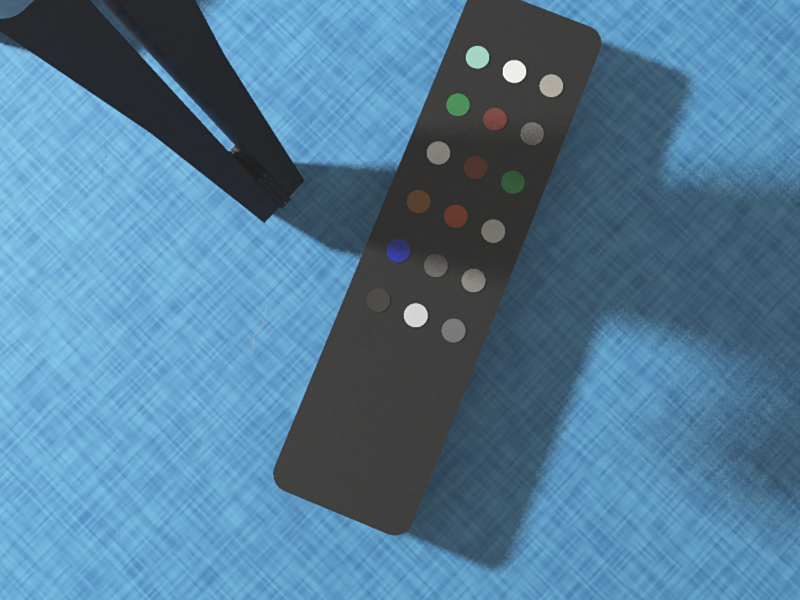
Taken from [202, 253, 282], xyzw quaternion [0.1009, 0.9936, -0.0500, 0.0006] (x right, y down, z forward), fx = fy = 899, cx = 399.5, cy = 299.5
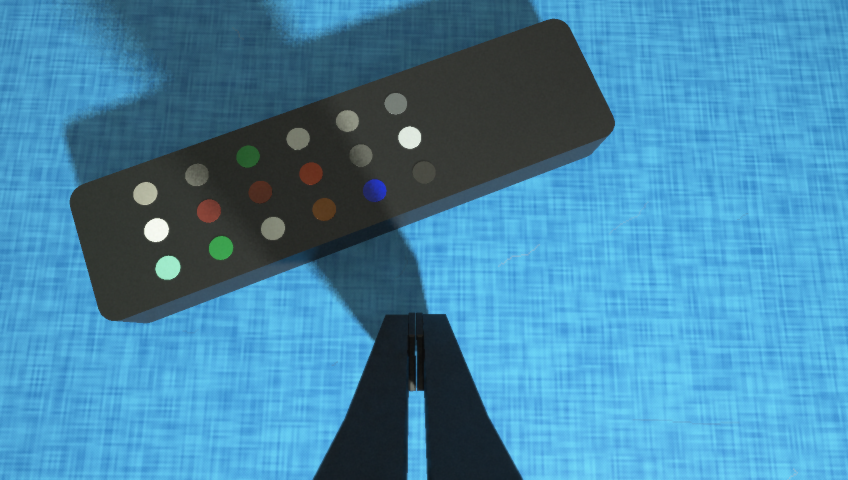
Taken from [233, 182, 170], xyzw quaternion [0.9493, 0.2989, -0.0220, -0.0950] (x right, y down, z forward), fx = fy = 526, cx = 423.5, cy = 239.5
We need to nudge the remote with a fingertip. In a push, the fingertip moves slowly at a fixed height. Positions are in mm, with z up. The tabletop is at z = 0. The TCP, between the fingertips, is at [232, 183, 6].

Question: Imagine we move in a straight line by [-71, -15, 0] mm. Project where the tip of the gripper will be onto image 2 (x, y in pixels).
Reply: [204, 247]

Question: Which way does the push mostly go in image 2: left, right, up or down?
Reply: left

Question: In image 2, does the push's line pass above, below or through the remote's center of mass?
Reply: Below it

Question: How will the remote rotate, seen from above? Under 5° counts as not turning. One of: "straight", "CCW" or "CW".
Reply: CW
